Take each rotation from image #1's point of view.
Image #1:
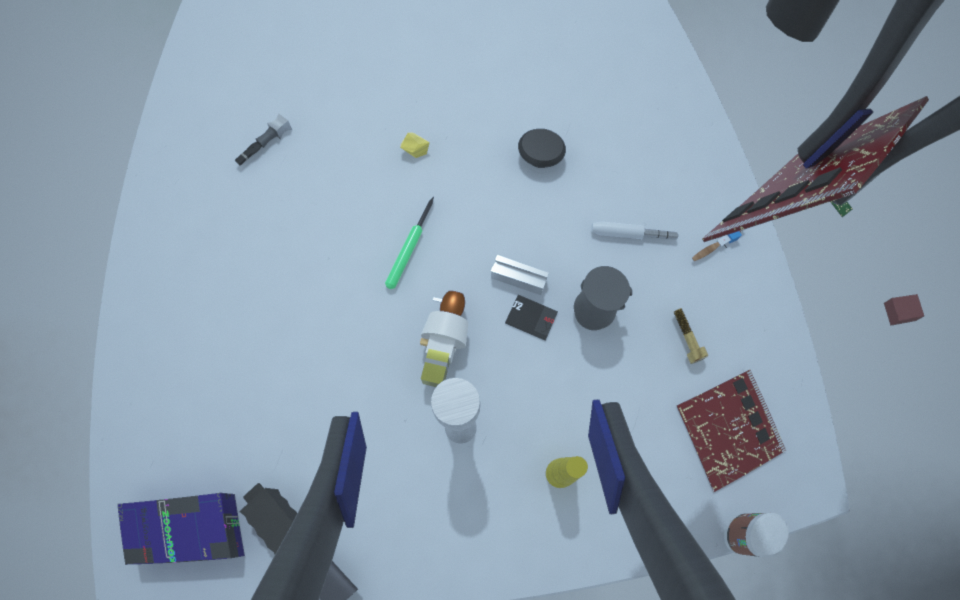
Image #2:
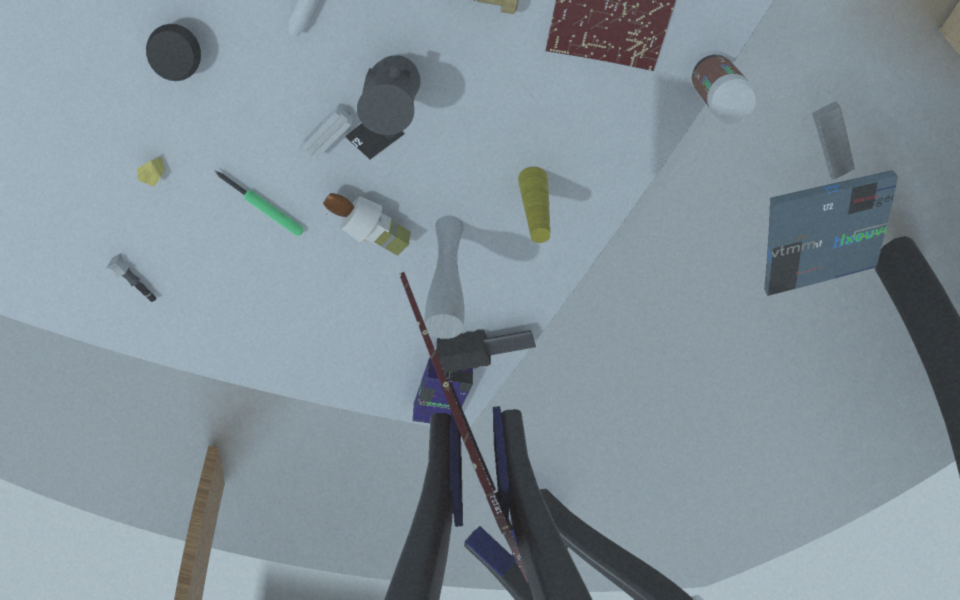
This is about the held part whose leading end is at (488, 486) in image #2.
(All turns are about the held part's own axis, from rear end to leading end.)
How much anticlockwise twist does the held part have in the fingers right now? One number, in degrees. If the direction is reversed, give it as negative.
-18
